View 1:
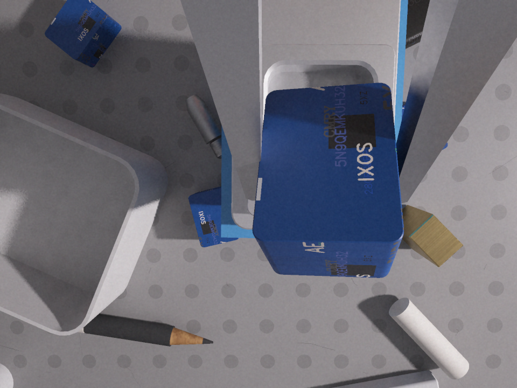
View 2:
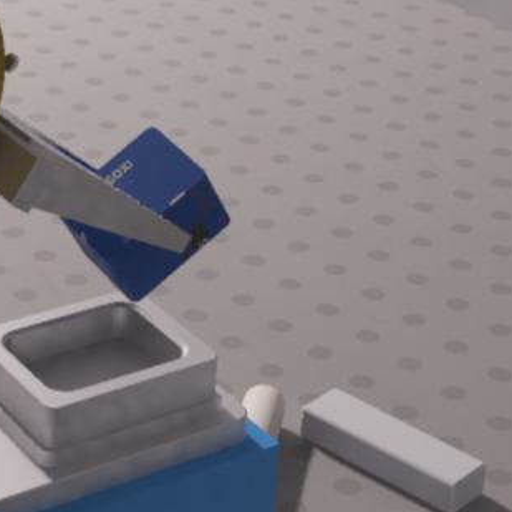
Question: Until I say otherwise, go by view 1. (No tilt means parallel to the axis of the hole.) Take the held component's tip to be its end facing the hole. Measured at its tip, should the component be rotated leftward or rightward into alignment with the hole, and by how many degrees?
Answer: Leftward, 9°
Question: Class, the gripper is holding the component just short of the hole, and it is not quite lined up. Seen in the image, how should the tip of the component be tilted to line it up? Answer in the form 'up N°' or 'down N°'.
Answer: up 33°
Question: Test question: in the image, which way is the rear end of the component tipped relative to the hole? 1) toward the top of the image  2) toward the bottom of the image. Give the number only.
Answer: 1
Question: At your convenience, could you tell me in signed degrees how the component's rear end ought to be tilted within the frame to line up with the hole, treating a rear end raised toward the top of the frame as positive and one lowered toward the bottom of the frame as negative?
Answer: -33°
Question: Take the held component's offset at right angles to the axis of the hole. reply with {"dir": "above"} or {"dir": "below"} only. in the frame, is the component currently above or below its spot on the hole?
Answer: {"dir": "below"}
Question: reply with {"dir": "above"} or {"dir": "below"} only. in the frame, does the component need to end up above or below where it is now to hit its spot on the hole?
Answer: {"dir": "above"}
